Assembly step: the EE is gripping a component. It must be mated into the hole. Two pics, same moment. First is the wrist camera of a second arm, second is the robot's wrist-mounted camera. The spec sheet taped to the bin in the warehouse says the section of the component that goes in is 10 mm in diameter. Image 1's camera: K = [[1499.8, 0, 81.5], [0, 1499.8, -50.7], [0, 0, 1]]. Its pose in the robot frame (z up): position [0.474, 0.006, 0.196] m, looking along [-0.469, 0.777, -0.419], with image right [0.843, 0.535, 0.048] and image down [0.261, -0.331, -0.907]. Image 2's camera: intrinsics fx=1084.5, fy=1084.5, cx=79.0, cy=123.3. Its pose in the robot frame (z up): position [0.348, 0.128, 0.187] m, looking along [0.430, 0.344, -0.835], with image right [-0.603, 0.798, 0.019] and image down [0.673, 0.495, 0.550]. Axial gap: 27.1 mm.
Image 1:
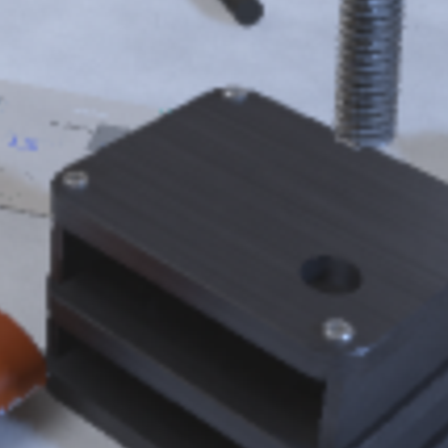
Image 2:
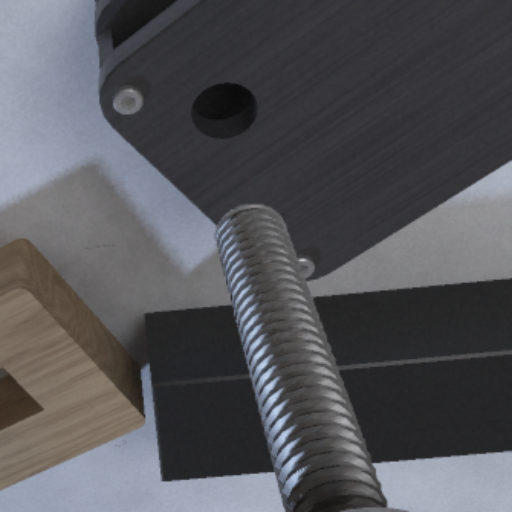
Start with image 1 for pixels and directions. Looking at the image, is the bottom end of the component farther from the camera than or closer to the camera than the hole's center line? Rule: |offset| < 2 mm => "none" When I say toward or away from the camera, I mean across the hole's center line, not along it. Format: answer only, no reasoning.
none
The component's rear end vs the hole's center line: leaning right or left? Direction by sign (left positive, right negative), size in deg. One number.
4
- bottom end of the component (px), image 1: [364, 134]
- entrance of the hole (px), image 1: [331, 275]
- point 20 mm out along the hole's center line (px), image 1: [345, 173]
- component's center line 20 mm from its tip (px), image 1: [370, 22]
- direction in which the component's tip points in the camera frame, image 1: [0.03, 0.91, 0.41]
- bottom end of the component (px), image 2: [249, 231]
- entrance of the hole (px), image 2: [224, 111]
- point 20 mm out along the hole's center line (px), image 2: [242, 187]
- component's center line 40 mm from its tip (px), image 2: [317, 451]
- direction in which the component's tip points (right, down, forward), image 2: [-0.04, -0.49, 0.87]
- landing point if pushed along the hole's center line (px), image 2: [224, 122]
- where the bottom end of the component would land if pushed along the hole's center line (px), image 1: [343, 274]
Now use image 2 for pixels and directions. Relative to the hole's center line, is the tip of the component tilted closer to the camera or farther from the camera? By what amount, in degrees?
farther, 4 degrees
